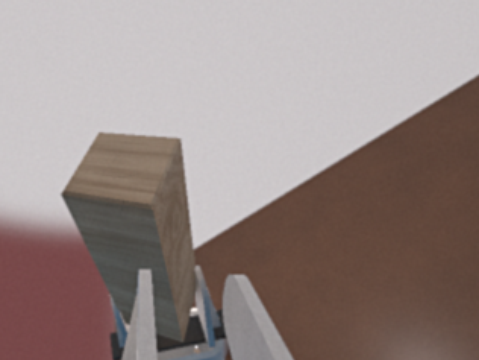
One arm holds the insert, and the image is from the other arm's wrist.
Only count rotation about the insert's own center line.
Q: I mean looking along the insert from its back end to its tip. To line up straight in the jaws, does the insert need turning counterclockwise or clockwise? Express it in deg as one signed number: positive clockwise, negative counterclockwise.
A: 29
